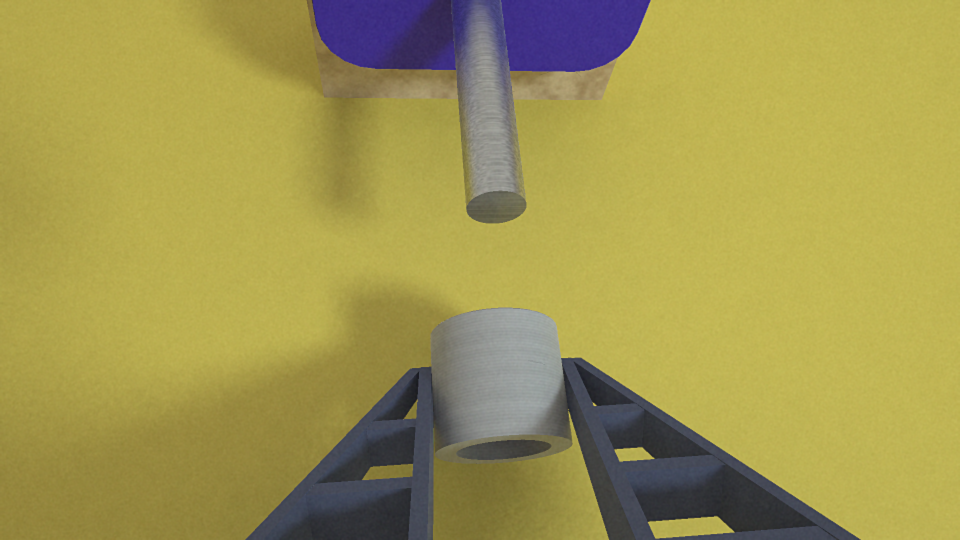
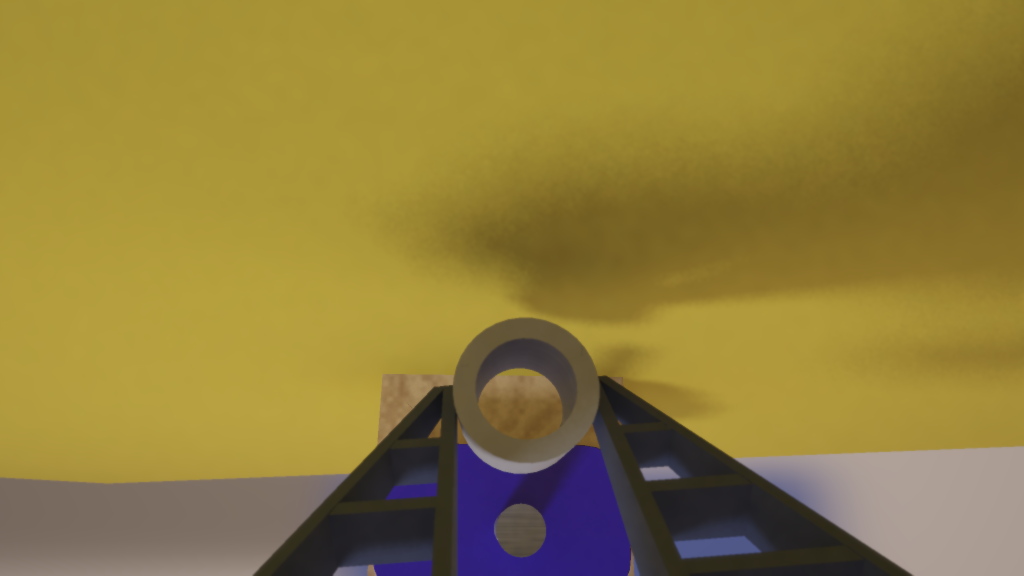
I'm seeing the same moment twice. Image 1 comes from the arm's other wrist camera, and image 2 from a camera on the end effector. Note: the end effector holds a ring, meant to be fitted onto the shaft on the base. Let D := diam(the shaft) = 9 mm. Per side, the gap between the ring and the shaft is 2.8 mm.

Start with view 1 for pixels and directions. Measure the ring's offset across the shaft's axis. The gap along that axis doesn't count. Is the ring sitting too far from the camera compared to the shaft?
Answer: Yes
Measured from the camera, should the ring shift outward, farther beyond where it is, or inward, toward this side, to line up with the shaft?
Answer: Inward
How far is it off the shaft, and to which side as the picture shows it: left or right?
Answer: 2.3 mm to the left
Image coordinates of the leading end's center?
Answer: (493, 332)
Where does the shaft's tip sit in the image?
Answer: (496, 207)
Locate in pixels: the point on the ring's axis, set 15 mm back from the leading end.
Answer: (501, 422)
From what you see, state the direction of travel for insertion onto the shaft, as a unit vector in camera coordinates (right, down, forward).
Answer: [-0.07, -0.89, 0.45]
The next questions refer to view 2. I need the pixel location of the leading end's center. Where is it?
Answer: (520, 410)
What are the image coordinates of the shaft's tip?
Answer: (521, 530)
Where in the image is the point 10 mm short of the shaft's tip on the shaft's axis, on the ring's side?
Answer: (524, 530)
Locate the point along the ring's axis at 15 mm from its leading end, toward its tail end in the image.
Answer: (524, 393)
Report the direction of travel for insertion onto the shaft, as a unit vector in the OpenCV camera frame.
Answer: [-0.02, 0.35, 0.94]
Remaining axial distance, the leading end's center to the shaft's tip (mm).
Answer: 12.1 mm
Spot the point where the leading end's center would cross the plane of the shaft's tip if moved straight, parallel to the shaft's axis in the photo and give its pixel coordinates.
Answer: (517, 420)
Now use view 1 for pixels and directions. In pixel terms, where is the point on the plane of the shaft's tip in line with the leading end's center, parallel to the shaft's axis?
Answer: (487, 267)
